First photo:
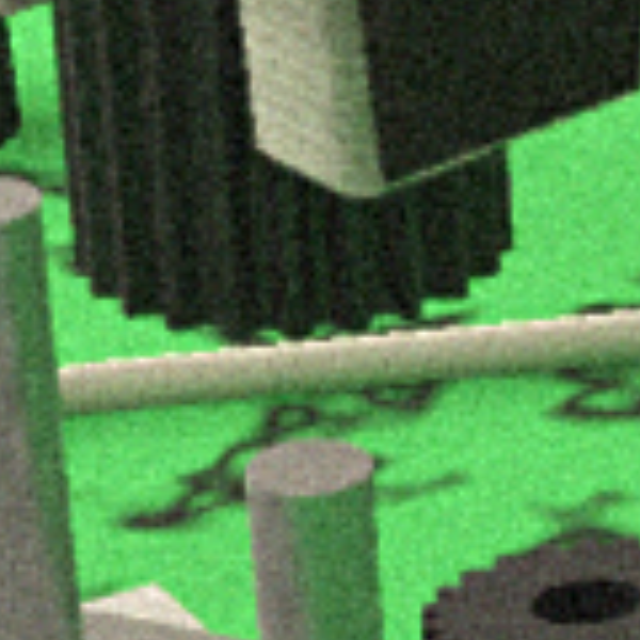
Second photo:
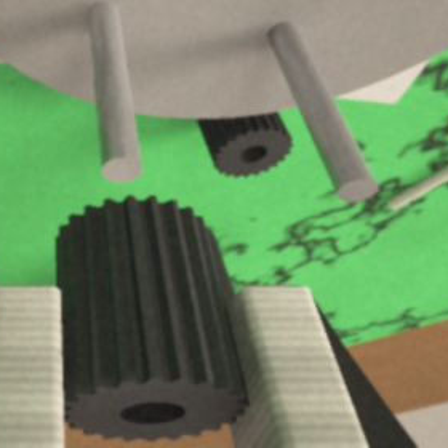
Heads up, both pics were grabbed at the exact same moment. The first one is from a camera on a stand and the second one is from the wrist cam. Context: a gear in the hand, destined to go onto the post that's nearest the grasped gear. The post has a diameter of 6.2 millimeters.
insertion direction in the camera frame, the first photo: [-0.01, 0.89, 0.46]
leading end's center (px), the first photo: (295, 248)
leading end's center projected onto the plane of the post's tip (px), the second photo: (122, 170)
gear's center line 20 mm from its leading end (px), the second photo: (150, 397)
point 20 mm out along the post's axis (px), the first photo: (281, 89)

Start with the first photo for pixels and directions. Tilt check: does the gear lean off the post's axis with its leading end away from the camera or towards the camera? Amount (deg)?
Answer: 0°
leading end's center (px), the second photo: (130, 239)
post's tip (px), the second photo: (122, 170)
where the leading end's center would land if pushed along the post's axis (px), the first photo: (311, 465)
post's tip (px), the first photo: (309, 466)
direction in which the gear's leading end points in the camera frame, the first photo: [-0.01, 0.89, 0.46]
